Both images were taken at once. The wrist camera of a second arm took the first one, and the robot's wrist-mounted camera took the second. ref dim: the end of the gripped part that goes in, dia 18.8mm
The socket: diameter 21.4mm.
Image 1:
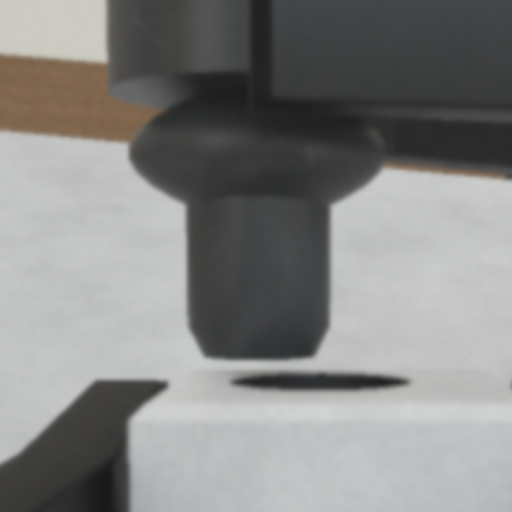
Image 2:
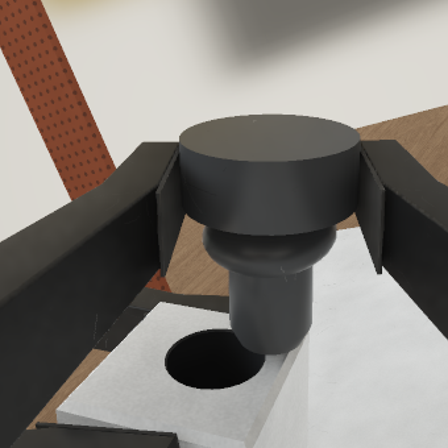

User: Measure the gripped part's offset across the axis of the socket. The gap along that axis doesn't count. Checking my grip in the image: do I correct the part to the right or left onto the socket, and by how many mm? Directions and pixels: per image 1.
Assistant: Right, 8 mm

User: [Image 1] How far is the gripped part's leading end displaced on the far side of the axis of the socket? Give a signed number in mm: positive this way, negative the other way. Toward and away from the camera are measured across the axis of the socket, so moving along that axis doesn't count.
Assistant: +11

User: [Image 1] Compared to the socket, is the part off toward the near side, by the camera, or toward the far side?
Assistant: Toward the far side, 11 mm.

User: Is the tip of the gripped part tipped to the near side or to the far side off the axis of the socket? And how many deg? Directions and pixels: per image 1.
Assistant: 0 deg
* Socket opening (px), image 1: [320, 381]
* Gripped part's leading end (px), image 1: [259, 356]
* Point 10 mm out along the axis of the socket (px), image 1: [320, 299]
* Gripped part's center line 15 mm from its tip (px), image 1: [258, 240]
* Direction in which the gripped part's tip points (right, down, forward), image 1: [0.00, 0.99, 0.12]
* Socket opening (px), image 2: [215, 356]
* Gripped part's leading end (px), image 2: [271, 335]
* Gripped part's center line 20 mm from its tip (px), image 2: [270, 255]
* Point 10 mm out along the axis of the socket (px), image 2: [214, 316]
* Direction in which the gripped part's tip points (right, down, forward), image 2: [0.00, 0.97, 0.26]
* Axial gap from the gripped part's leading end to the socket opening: 2 mm
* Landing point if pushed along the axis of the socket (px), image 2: [271, 344]
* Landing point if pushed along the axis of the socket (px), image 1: [259, 373]
